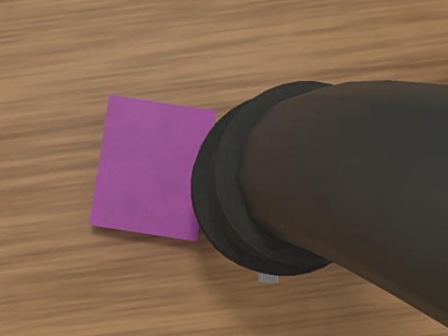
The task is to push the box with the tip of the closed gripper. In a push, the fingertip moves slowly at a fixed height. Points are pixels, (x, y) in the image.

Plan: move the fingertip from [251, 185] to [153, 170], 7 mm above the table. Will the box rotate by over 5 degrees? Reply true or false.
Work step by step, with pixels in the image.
In the image, it goes mostly left.
The center of mass is at [152, 169].
The push's line passes through the center of mass.
Pushing left, through the center of mass, slides it with almost no turn.
Answer: false
